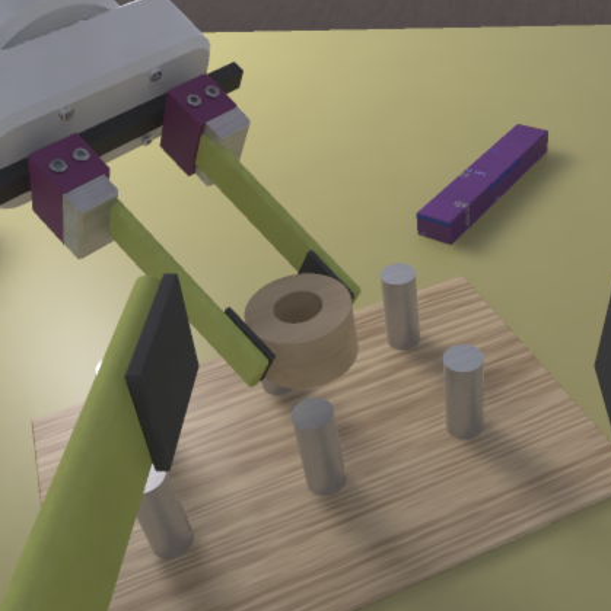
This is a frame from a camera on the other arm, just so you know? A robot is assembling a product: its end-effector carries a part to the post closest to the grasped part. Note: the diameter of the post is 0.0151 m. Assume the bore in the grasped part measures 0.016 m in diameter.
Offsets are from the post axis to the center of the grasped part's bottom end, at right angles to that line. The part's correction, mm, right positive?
-2.7 mm
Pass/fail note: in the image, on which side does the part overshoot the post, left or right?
Right
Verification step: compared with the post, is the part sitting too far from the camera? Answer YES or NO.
YES
